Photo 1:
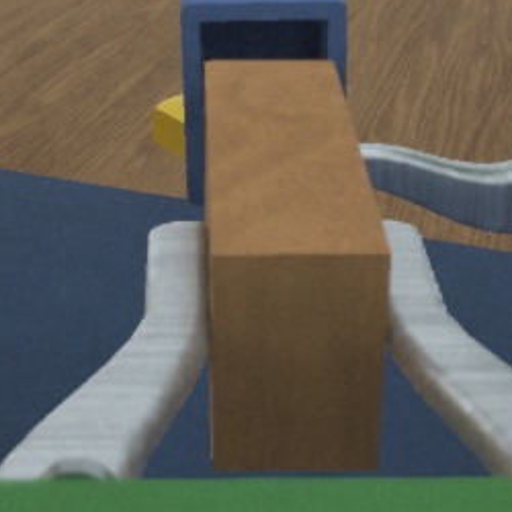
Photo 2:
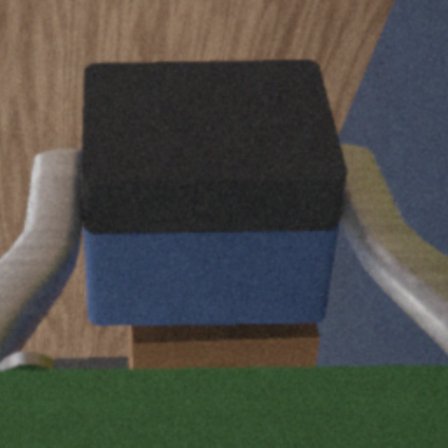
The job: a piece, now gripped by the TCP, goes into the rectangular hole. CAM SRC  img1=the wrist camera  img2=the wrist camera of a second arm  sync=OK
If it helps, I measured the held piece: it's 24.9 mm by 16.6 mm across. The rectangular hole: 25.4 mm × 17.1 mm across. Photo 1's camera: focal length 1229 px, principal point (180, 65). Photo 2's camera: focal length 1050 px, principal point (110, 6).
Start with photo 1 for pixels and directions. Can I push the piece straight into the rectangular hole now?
Not yet. Tilt the piece's tail end 2 degrees left, pivoting on its tip. Move the piece 2.7 mm toward the camera. Then guide it straight in.
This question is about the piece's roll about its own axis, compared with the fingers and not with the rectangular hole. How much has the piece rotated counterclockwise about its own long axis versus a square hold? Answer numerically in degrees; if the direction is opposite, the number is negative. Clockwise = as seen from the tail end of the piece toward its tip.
0
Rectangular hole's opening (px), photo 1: (264, 107)
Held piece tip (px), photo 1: (267, 147)
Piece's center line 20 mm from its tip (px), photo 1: (277, 222)
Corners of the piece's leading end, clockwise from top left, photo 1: (204, 60), (333, 60), (326, 229), (204, 230)
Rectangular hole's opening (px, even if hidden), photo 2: (201, 257)
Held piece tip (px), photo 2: (219, 292)
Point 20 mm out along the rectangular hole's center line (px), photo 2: (197, 350)
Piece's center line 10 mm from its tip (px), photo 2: (216, 340)
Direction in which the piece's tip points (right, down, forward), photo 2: [-0.02, -0.84, -0.54]
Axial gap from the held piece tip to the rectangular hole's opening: 7.0 mm
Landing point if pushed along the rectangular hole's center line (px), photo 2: (221, 257)
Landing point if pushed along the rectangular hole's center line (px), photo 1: (265, 125)
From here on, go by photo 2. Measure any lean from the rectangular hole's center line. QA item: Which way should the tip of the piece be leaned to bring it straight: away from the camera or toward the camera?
The tip should be leaned 2° toward the camera.
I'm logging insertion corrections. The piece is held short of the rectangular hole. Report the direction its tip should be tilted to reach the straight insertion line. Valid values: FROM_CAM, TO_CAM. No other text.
TO_CAM
